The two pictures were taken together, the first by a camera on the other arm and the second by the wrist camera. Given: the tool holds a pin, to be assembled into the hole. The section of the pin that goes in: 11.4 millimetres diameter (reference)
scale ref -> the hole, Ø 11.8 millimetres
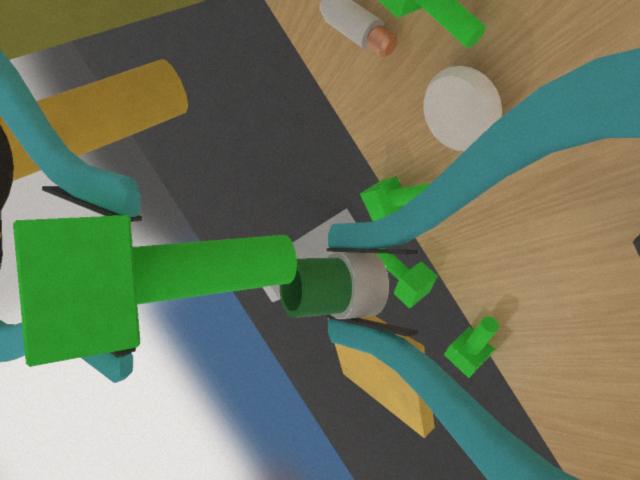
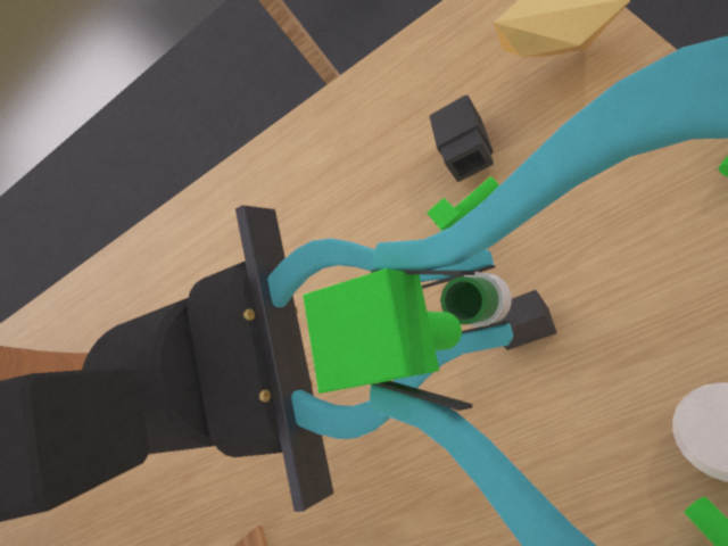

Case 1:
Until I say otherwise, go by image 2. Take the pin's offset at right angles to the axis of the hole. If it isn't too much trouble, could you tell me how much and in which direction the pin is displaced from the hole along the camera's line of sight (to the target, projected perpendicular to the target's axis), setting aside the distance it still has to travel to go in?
6 mm away from the camera

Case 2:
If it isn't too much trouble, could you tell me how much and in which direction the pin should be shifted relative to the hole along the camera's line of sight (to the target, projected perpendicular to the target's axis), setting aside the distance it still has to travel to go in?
6 mm toward the camera

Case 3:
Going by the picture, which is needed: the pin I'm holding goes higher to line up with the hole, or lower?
higher

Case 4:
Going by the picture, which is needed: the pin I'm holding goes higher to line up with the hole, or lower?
higher

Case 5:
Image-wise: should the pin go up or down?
Up

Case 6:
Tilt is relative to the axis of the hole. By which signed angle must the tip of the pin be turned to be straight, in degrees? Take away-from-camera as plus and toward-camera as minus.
+1.6°

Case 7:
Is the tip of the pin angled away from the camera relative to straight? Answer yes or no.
no

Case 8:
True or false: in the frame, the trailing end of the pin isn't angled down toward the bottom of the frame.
True

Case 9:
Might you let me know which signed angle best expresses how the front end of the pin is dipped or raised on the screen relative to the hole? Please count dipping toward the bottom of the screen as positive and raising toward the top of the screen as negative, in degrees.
+4.3°
